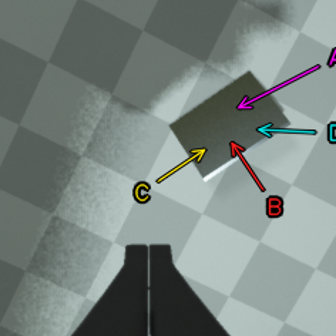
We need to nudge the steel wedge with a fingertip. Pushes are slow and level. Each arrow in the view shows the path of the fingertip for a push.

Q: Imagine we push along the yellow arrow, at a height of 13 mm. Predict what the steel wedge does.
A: It slides along with almost no turn.
